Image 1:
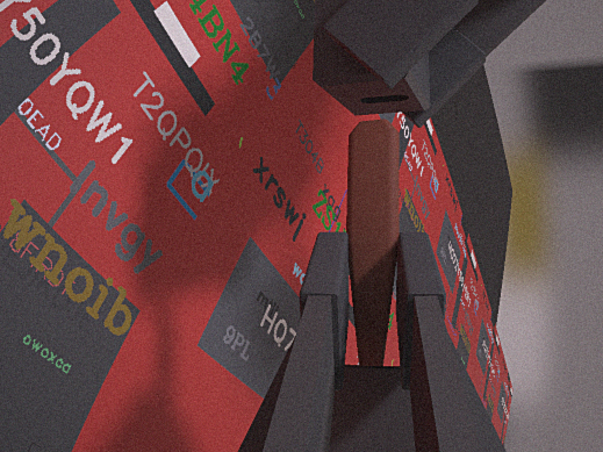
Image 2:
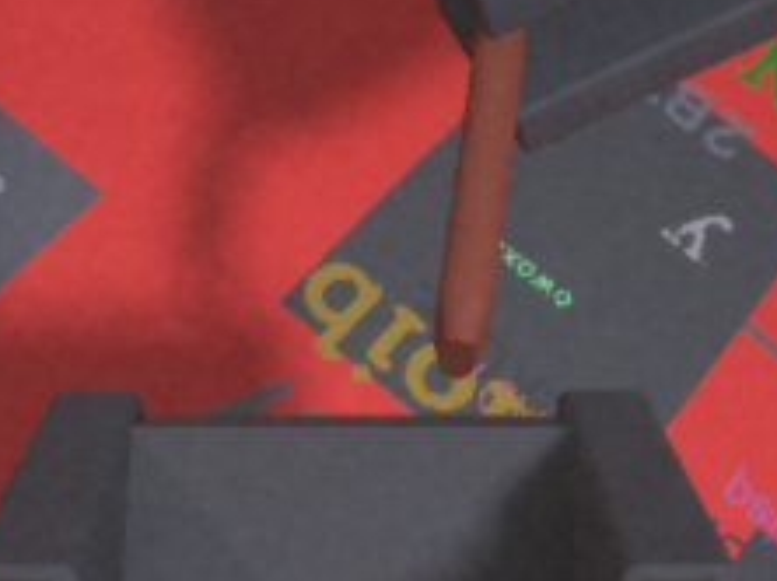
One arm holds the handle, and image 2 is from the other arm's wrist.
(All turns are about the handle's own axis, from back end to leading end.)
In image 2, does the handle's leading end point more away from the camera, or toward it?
Toward
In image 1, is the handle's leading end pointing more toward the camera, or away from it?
Away
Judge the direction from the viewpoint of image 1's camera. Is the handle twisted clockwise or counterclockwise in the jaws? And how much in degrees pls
Counterclockwise, 15°
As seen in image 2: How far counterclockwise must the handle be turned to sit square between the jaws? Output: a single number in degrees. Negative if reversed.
15
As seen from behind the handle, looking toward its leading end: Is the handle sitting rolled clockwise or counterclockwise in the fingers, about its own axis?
Counterclockwise
